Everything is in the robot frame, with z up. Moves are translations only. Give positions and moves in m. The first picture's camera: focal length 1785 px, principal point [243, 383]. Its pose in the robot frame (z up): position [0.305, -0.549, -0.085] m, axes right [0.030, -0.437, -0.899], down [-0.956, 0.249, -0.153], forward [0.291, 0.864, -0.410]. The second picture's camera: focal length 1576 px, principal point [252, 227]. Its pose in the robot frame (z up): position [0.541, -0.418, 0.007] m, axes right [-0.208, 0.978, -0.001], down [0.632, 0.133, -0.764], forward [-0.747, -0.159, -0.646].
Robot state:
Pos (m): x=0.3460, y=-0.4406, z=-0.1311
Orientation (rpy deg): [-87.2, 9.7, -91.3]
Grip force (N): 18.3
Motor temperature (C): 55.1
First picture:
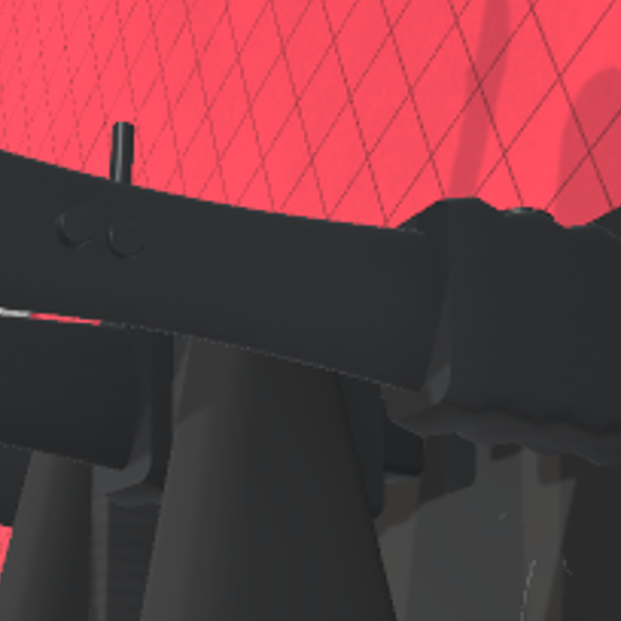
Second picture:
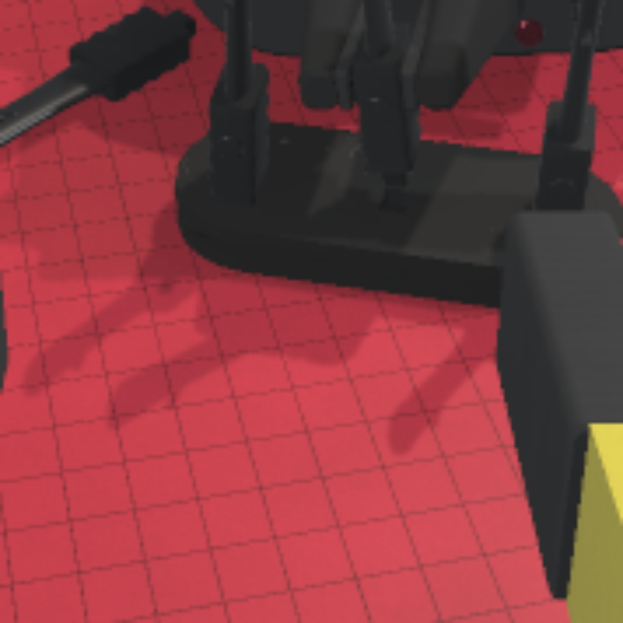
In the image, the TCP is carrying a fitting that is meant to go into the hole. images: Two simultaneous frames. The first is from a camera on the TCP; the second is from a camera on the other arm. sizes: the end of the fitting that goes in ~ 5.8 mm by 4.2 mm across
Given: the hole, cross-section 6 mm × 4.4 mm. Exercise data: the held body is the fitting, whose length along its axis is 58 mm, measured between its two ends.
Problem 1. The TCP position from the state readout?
x=0.3460, y=-0.4406, z=-0.1311
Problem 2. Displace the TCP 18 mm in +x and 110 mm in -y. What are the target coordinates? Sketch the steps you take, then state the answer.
Now at x=0.3460, y=-0.4406, z=-0.1311
Move by x=0.0180, y=-0.1100, z=0.0000
x: 0.3460 + 0.0180 = 0.3640
y: -0.4406 - 0.1100 = -0.5506
z: -0.1311 + 0.0000 = -0.1311
=> x=0.3640, y=-0.5506, z=-0.1311
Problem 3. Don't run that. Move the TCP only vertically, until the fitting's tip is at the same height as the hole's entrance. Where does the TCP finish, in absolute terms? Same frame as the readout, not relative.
x=0.3460, y=-0.4406, z=-0.1359
